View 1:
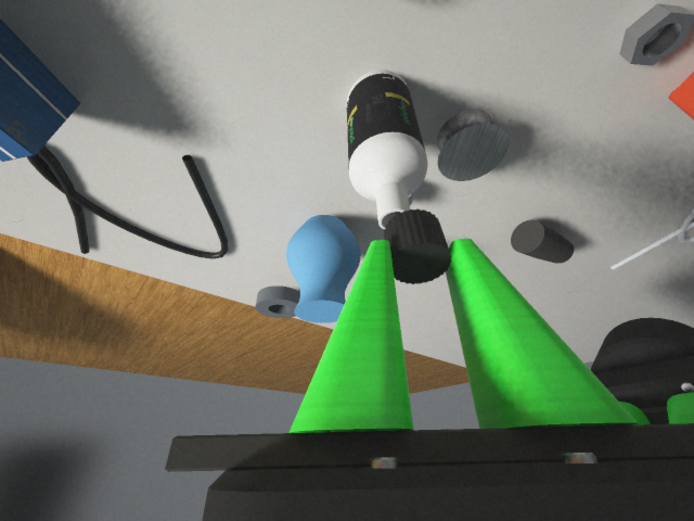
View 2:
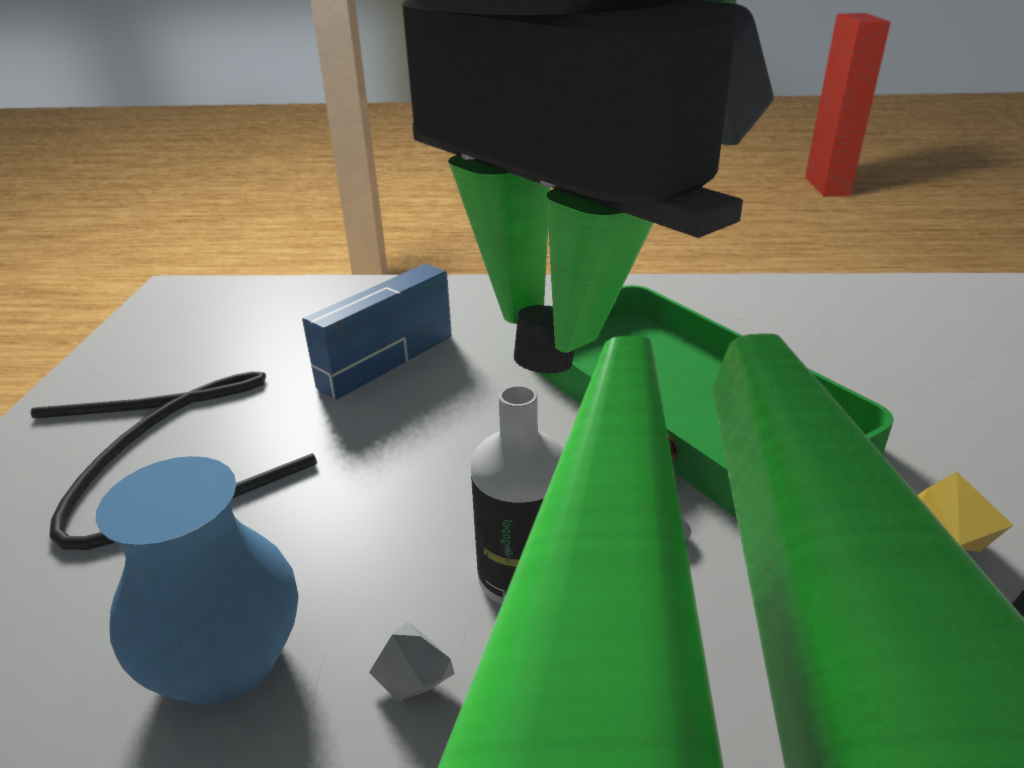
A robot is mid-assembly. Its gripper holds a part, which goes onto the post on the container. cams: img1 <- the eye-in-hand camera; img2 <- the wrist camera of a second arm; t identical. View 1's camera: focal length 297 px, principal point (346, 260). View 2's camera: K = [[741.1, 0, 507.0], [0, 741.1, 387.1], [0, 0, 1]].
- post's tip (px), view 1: (395, 221)
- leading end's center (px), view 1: (411, 231)
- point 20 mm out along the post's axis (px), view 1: (401, 264)
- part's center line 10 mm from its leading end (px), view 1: (416, 252)
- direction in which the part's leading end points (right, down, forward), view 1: [-0.02, -0.74, 0.67]
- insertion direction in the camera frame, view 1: [-0.02, -0.83, 0.55]
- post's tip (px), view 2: (518, 395)
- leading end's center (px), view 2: (542, 360)
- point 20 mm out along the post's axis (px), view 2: (516, 342)
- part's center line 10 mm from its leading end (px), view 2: (546, 332)
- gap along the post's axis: 11.7 mm
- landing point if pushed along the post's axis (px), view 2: (542, 390)
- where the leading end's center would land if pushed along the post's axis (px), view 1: (407, 206)

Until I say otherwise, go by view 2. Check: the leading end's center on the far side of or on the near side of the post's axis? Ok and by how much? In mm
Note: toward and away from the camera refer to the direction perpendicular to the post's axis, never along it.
2.6 mm to the far side

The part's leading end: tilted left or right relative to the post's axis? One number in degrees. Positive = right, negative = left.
-7

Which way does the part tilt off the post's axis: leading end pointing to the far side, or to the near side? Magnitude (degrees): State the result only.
6° to the near side

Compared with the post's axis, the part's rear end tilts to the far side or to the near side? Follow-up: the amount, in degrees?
6° to the far side

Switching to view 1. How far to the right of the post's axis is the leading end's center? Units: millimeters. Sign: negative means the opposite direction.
5.2
